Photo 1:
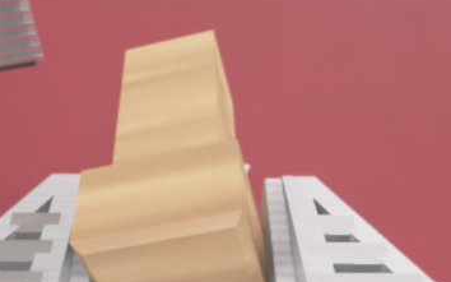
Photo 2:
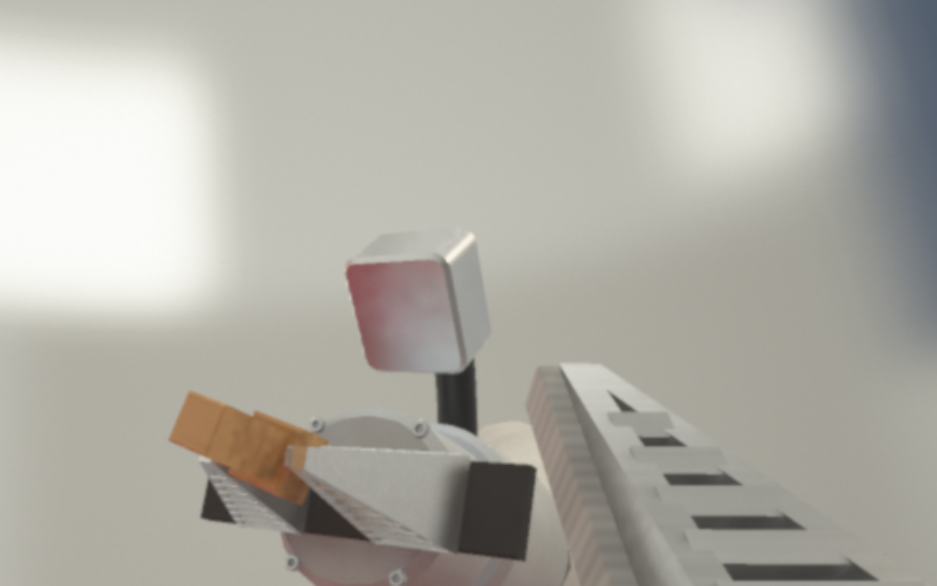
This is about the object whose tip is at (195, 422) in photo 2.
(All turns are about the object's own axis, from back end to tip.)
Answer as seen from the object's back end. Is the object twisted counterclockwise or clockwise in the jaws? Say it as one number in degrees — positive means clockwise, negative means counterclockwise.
-15
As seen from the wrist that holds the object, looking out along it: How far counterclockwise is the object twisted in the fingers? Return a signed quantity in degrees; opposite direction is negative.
15
